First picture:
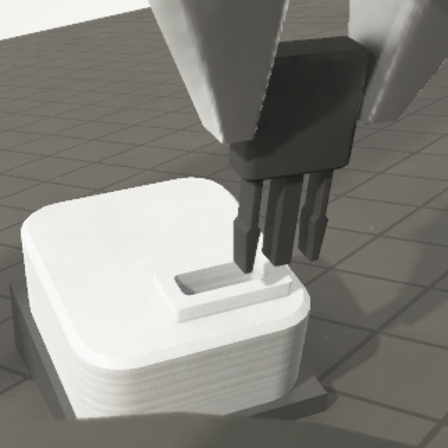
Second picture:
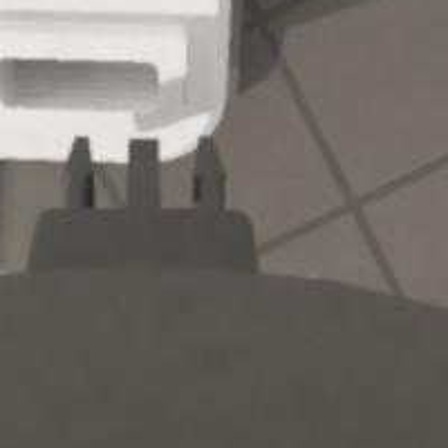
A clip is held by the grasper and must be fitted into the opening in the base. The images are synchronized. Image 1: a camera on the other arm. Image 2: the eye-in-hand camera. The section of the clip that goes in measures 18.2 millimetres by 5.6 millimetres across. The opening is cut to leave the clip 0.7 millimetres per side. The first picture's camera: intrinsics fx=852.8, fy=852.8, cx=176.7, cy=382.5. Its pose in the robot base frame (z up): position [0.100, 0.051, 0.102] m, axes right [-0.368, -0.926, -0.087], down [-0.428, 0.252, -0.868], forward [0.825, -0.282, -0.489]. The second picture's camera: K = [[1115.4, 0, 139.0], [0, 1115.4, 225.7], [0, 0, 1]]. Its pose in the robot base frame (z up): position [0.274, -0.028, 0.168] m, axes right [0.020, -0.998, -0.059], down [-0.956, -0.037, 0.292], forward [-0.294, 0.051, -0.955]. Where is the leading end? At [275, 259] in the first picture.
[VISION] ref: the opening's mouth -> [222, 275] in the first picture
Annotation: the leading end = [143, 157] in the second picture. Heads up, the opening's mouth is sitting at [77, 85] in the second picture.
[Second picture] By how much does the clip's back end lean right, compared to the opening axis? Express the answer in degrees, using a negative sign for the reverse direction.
2
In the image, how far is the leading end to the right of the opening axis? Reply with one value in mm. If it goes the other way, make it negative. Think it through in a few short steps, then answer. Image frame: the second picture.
Leading end at [143, 157], opening at [77, 85]
Gap along the axis ≈ 6.2 mm
Pushed straight in, it lands at [146, 130]
Its miss has a component of 76.1 px right
Scale that way ≈ 8.2 px/mm
Offset = 76.1 / 8.2 = 9.3 mm
So: 9.3
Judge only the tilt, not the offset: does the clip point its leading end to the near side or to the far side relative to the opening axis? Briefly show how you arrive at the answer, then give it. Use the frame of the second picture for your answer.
If it were straight, the clip would be seen about 31° from end-on
It's seen about 26° from end-on
Its back end leans 31 - 26 = 5° to the near side, so its leading end points to the far side
So: Far side
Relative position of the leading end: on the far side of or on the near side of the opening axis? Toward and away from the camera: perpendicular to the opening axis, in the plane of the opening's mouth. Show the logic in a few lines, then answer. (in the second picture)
The second picture: leading end at [143, 157], opening at [77, 85]
The first picture: leading end at [275, 259], opening at [222, 275]
Let g be the gap along the axis, d the offset away from the second picture's camera, and s the offset to the right in the second picture
s ≈ 9.3 mm
In the second picture it looks 6.4 mm out along the axis: 0.48 g + 0.88 d - 0.06 s = 6.4
In the first picture it looks 4.0 mm out along the axis: 0.78 g - 0.59 d + 0.19 s = 4.0
Solving: g = 6.3 mm, d = 4.5 mm
So: Far side
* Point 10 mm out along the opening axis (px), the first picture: [225, 235]
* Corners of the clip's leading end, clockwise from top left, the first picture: [232, 259], [305, 246], [318, 260], [244, 274]
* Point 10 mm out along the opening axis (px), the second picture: [67, 126]
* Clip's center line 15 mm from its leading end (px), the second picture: [143, 218]
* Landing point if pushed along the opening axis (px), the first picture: [272, 284]
